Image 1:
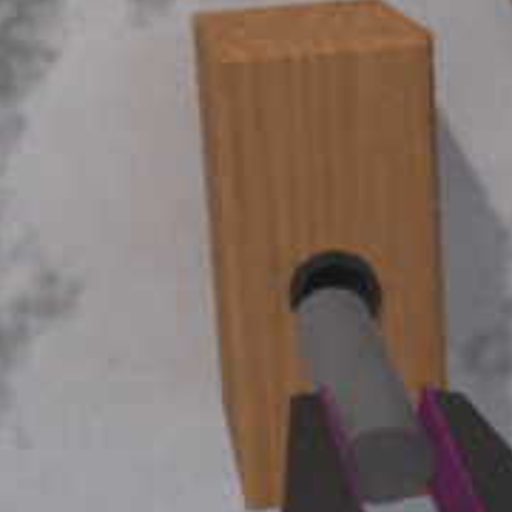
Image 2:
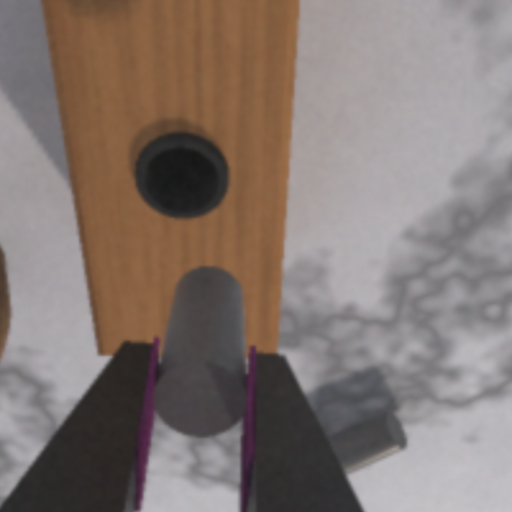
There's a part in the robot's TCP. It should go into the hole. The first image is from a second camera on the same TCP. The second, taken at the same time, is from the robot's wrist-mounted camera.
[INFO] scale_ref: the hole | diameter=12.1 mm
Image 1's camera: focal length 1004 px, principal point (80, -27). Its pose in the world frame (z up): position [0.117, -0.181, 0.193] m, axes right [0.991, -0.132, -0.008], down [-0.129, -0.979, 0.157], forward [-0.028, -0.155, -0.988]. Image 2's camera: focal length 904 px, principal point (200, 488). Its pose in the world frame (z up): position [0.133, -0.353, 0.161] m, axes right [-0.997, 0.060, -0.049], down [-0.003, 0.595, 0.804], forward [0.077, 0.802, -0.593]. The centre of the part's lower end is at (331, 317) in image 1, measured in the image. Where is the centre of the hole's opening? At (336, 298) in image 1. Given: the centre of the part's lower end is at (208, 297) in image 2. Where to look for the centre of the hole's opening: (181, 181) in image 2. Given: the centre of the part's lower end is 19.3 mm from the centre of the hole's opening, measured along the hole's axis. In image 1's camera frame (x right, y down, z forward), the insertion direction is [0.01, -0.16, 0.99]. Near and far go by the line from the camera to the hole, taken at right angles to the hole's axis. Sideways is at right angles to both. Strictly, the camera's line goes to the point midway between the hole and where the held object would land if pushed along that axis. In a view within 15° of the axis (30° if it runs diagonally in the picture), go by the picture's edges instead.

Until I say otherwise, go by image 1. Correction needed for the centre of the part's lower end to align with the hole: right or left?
Right
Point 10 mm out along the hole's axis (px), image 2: (177, 220)
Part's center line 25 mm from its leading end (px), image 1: (380, 454)
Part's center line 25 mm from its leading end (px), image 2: (200, 392)
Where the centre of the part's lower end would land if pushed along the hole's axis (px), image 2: (213, 218)
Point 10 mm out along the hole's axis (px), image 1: (351, 328)
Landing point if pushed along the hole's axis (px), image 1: (303, 260)
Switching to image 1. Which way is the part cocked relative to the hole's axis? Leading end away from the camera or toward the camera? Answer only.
Toward
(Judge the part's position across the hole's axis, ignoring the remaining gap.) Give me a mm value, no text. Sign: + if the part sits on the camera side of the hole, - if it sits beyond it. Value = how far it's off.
8.6
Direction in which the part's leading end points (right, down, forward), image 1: [-0.01, -0.35, 0.93]
